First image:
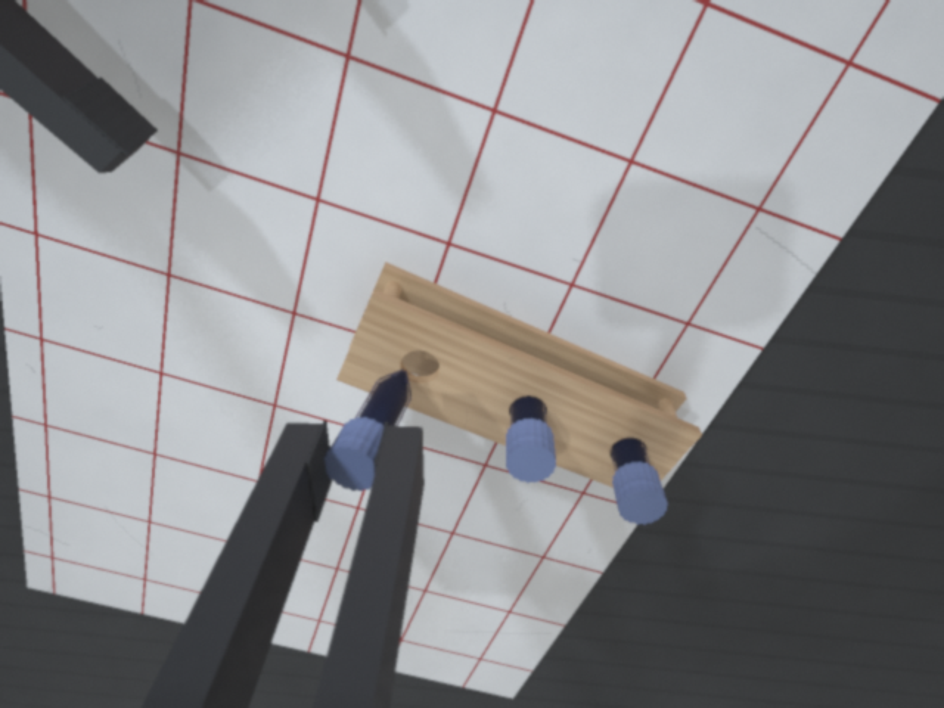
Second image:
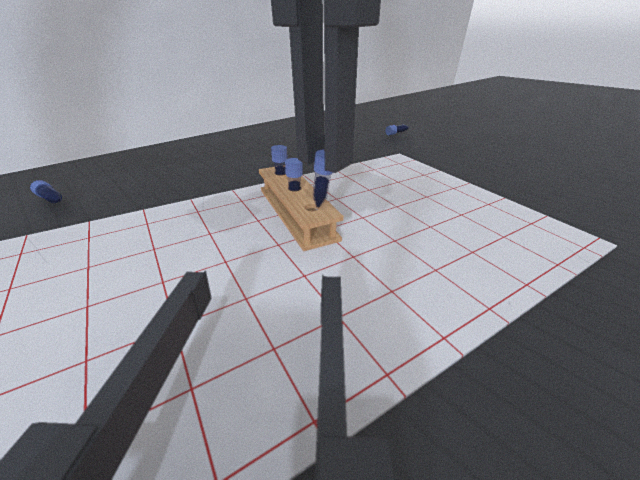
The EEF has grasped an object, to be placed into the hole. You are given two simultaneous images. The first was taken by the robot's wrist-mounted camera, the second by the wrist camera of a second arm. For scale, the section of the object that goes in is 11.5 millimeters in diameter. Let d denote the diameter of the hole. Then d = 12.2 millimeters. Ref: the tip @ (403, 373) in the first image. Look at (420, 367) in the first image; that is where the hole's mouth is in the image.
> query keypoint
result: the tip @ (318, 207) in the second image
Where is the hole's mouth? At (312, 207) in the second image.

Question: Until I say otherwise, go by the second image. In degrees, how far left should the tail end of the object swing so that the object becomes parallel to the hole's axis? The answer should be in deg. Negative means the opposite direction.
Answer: 6.4
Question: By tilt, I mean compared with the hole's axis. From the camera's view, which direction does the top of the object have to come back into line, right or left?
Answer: Left
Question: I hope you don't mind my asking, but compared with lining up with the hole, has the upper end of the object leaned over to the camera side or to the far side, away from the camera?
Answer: Camera side
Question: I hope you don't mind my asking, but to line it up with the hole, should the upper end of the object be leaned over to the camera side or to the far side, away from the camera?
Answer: Far side
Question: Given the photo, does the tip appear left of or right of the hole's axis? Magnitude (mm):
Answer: right, 4.6 mm
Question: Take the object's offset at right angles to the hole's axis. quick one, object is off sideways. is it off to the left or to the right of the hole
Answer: to the right
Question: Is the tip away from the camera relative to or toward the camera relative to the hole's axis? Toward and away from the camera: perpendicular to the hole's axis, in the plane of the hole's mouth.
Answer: toward
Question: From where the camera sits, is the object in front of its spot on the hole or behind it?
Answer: in front
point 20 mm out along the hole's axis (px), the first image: (411, 407)
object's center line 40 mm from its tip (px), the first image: (356, 459)
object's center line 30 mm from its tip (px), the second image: (323, 172)
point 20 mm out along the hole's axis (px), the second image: (312, 183)
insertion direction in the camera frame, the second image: [-0.02, 0.82, 0.58]
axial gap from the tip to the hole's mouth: 1.5 mm
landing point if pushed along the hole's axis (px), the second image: (318, 208)
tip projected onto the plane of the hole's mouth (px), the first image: (403, 370)
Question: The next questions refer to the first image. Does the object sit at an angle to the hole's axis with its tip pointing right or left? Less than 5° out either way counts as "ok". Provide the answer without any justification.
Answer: right
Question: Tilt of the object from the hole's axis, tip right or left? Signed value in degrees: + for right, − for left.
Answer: 9.1
